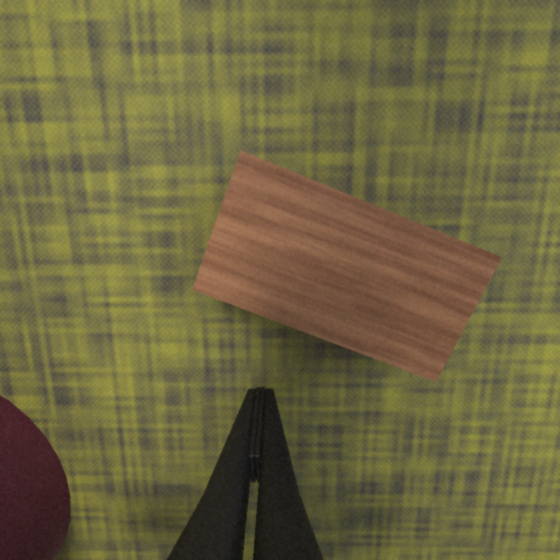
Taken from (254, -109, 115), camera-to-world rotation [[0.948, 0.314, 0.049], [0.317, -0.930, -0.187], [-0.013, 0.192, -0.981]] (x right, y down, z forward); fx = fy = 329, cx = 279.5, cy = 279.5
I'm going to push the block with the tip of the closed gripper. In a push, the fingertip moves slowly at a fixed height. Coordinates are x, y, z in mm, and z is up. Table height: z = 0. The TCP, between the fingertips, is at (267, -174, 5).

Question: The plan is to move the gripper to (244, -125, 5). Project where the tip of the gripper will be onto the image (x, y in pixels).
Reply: (240, 250)

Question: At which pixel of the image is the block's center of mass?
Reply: (335, 265)

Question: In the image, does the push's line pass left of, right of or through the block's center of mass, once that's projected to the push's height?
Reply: Left of it

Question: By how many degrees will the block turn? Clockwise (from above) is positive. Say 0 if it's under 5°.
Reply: 23

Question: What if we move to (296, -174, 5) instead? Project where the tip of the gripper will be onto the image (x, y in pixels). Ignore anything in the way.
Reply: (334, 421)

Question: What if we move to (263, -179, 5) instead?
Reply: (246, 405)
